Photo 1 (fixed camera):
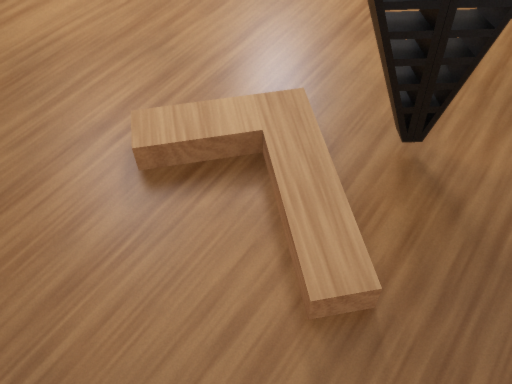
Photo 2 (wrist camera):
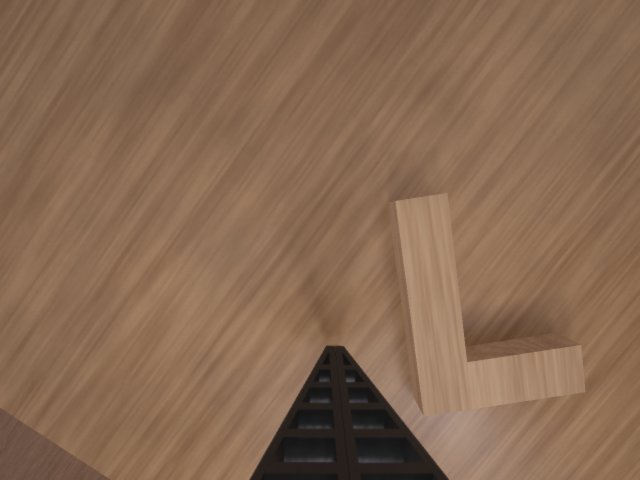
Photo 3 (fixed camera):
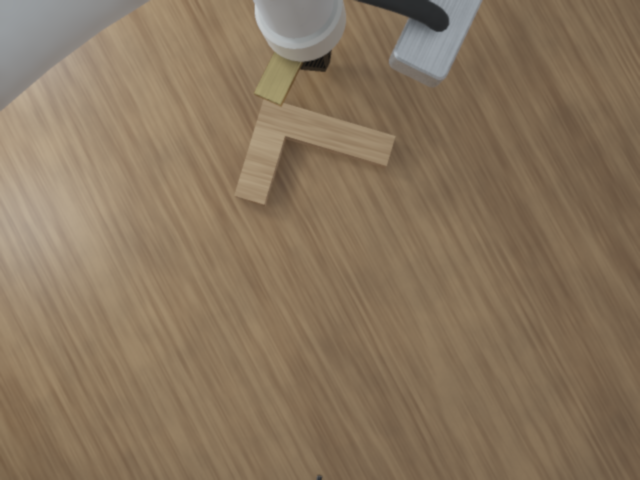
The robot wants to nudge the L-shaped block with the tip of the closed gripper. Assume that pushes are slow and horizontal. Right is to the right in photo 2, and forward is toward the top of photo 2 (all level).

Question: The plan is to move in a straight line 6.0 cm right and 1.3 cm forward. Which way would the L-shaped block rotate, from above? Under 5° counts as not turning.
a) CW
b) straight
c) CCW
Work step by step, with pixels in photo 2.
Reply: The push goes from [334, 355] to [441, 333].
In photo 2, it goes mostly right.
The center of mass is at [459, 326].
The push's line passes through the center of mass.
Pushing right, through the center of mass, slides it with almost no turn.
Answer: b

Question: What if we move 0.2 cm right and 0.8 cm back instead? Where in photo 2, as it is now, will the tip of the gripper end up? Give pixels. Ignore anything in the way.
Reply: [338, 369]

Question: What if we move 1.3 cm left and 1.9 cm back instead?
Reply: [312, 386]

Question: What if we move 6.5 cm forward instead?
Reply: [335, 241]
